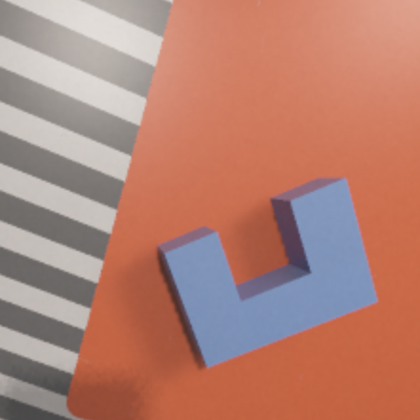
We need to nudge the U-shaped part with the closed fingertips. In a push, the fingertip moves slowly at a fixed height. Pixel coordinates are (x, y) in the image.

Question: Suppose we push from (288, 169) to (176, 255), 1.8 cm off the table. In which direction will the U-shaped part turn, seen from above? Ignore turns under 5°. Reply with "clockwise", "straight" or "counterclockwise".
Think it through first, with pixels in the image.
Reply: In the image, it goes mostly left.
The center of mass is at (265, 279).
The push's line passes above the center of mass.
Pushing left, above the center of mass, turns it counterclockwise.
Answer: counterclockwise
